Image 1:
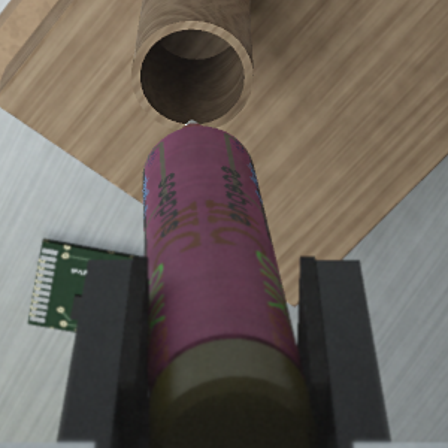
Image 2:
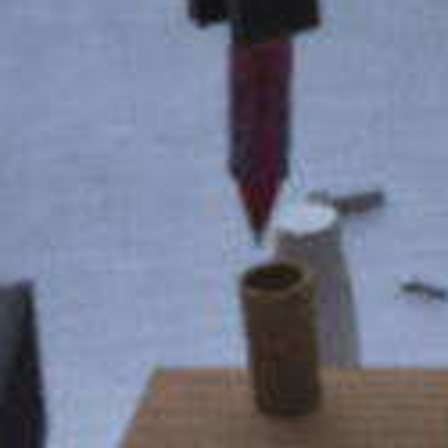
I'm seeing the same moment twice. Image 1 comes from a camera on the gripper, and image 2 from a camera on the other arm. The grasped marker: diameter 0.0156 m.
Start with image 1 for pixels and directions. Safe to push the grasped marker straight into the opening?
No. Swing the grasped marker's tail end 4° left and 6° farther from the camera, pivoting on its leading end. Move the grasped marker 3.3 mm closer to the camera. Then guide it straight in.

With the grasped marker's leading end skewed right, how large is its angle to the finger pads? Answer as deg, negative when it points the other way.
-4
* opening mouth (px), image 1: [192, 77]
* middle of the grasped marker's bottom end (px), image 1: [191, 125]
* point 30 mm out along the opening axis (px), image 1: [187, 167]
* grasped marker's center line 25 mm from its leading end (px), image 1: [200, 190]
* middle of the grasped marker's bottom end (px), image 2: [258, 247]
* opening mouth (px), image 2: [273, 277]
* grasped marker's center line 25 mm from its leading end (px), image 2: [259, 157]
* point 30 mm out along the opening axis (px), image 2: [261, 172]
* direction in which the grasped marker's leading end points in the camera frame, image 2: [-0.01, 0.90, 0.43]
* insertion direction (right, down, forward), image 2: [0.11, 0.90, 0.41]
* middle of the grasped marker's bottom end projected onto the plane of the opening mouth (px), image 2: [262, 281]
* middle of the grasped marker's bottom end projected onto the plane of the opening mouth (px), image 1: [193, 97]
